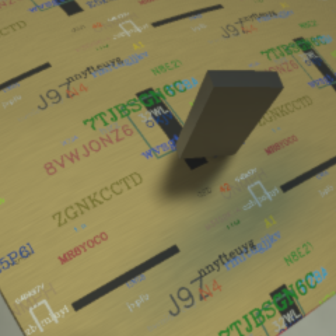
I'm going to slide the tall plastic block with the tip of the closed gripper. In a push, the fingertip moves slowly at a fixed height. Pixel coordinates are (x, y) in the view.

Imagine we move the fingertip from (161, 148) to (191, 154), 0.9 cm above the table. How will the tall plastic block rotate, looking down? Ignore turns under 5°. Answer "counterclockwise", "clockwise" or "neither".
counterclockwise
